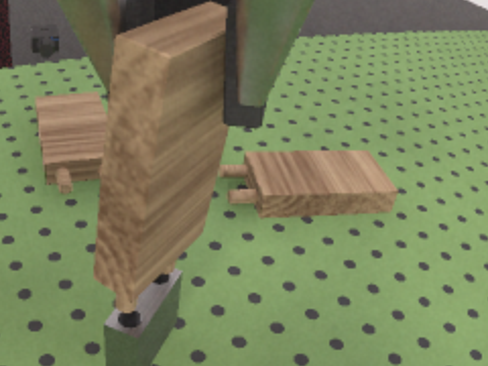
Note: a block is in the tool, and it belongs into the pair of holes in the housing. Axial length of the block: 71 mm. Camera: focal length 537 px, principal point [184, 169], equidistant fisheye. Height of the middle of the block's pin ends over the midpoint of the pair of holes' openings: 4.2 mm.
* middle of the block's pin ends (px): [145, 286]
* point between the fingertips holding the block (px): [187, 109]
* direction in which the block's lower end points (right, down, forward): [-0.16, 0.80, 0.58]
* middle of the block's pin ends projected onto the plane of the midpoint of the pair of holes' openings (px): [145, 296]
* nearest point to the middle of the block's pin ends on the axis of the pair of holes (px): [145, 285]
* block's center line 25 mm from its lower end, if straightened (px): [149, 211]

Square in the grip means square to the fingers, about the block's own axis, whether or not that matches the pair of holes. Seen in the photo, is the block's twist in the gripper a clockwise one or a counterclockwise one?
It's a clockwise twist.

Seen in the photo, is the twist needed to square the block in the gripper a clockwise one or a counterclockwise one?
It's a counterclockwise twist.

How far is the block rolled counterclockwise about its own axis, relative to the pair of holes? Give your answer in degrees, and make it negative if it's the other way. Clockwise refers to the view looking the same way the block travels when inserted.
-9

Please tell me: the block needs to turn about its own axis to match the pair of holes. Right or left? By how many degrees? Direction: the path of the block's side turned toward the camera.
9 degrees right

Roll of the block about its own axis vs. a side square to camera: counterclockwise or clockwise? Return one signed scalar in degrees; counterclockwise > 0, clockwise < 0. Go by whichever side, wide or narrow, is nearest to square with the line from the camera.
-28

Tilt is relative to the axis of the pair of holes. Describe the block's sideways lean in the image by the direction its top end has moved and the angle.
Right, 5°

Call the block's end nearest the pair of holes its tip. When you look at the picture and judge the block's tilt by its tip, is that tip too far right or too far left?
The tip is too far left.

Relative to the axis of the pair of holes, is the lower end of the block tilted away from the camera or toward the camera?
away

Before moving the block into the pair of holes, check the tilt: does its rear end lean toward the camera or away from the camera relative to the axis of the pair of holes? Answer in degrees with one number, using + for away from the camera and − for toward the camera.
-2
